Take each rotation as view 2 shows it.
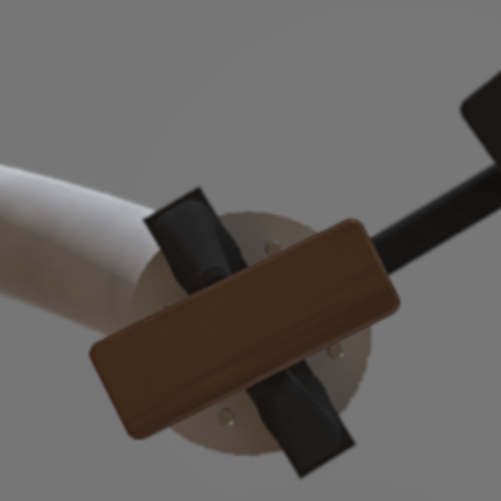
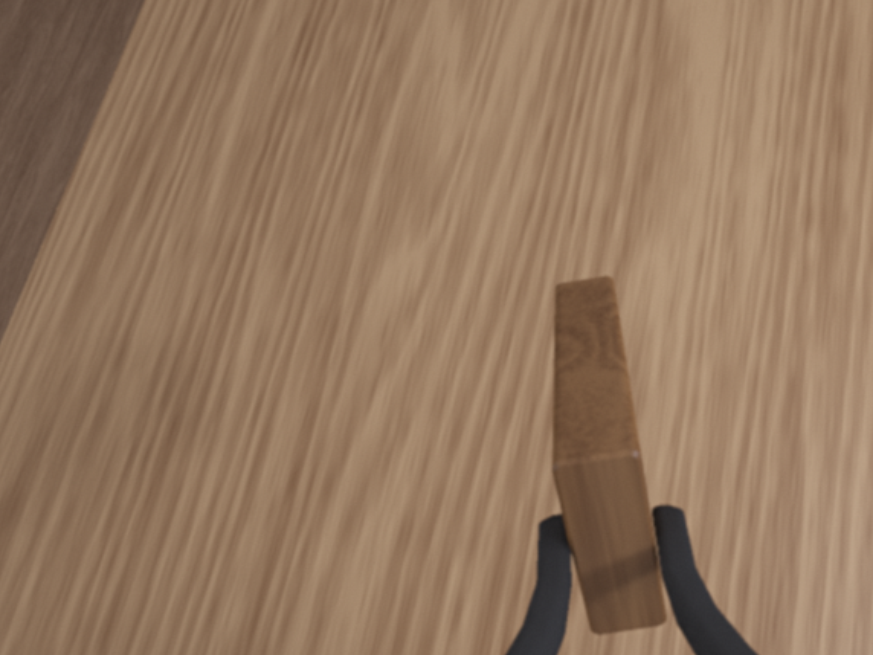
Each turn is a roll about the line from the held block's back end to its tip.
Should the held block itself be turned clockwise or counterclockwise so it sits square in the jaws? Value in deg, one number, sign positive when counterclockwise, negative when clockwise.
-4.7
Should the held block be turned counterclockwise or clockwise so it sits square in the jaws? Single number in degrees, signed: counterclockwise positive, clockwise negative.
-4.7
